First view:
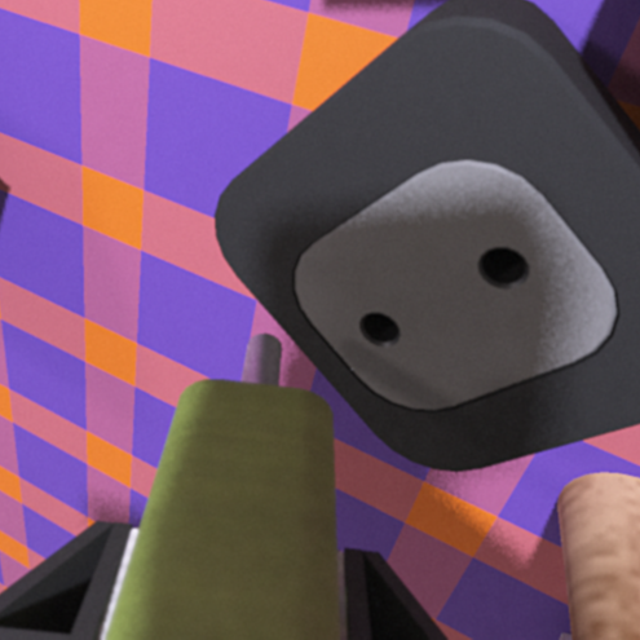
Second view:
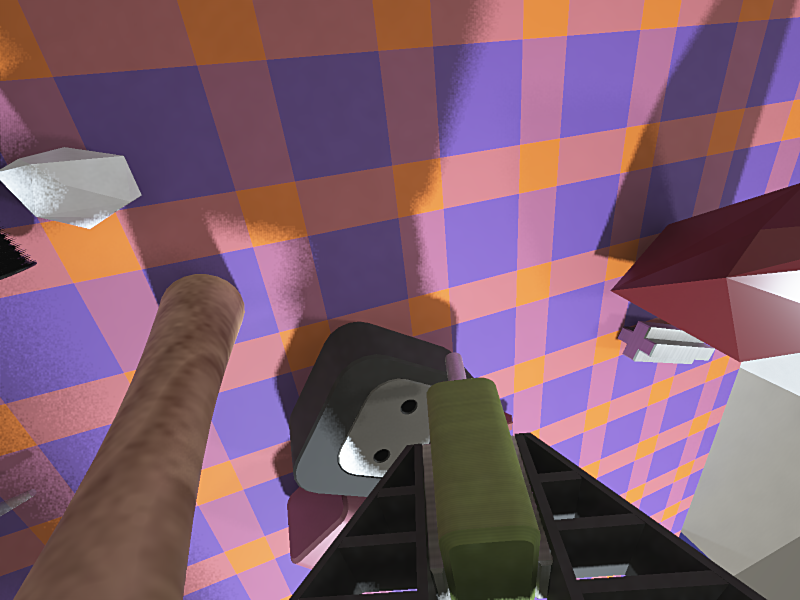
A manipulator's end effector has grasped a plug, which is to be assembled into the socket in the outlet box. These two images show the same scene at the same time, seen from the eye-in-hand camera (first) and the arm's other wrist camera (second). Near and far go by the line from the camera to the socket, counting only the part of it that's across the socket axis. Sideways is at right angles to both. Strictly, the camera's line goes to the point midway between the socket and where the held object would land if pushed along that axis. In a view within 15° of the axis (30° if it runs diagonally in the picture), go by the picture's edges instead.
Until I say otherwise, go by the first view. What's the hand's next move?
Tilt the plug's tail end 19° to the left and 10° further from the camera, pivoting on its tip. Roll it 39° clockwise, as seen from its tail end. Shift the plug 15 mm to the right and 21 mm nearer to the camera. Then slide it straight in.
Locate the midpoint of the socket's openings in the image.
(436, 301)
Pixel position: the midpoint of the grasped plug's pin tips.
(257, 402)
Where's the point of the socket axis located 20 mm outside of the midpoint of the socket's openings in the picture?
(397, 427)
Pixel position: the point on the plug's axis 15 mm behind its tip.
(243, 507)
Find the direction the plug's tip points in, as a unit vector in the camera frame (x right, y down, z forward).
[0.02, -0.38, 0.93]
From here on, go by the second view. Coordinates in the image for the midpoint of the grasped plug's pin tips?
(456, 383)
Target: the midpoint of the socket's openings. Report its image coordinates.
(395, 431)
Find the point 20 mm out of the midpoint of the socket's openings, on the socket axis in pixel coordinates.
(419, 485)
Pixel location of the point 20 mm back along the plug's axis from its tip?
(467, 448)
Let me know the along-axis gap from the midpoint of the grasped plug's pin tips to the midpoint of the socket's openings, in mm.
9 mm
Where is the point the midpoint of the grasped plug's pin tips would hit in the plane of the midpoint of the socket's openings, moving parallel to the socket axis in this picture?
(441, 364)
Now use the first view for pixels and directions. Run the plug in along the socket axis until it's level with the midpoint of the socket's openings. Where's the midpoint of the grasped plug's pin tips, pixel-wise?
(286, 355)
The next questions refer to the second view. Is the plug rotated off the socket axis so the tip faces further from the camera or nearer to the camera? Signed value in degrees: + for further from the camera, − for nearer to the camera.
-1
